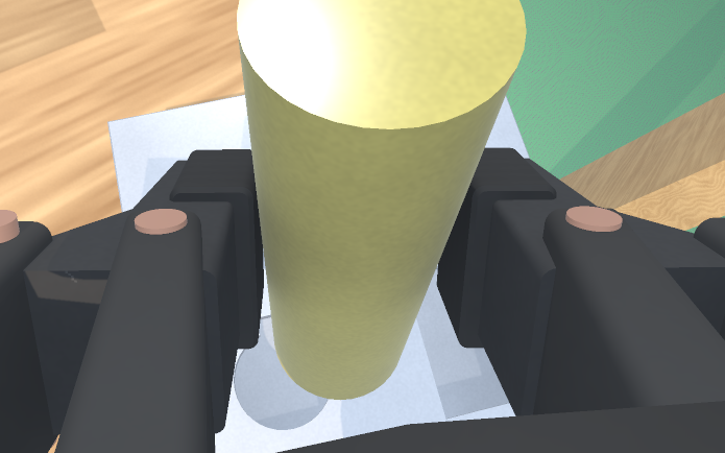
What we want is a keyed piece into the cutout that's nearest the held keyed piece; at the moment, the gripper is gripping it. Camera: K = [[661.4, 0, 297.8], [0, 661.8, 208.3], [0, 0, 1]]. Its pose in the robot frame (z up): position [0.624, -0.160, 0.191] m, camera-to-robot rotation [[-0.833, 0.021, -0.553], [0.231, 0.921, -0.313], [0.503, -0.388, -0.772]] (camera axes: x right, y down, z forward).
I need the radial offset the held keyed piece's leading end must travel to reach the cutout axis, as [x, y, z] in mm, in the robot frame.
[9.2, 1.7, -5.3]

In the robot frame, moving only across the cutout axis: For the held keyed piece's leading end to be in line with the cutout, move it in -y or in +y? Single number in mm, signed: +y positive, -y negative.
1.7

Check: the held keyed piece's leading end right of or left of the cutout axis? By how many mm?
Right, 10.0 mm

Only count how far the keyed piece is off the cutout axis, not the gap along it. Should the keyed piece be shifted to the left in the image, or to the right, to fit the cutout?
It should be shifted to the left.

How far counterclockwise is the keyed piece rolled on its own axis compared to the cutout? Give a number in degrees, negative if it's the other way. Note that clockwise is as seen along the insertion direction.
-13

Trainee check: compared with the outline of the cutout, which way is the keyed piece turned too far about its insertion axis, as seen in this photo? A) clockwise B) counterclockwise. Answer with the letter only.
A

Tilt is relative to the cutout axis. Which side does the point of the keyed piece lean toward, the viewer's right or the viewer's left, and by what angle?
The viewer's right, 2°

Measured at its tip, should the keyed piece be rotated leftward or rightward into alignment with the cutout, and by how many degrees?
Leftward, 2°

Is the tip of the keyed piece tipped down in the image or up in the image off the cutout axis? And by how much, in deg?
Down, 11°

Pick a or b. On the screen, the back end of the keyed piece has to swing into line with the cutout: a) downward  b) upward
a

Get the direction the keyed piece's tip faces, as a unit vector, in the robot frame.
[-0.47, 0.20, -0.86]

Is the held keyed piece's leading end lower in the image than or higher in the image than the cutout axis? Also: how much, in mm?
Higher, 4.1 mm

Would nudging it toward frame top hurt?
Yes
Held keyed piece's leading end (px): (338, 334)
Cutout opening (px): (283, 378)
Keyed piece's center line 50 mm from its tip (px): (357, 190)
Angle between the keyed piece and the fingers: 53°
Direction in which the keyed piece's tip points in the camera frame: [0.01, 0.51, 0.86]

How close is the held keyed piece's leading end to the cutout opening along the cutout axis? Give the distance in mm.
Unclear when looking along the axis: probably 35 to 53 mm. A look from the side would help.
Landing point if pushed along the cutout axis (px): (323, 361)
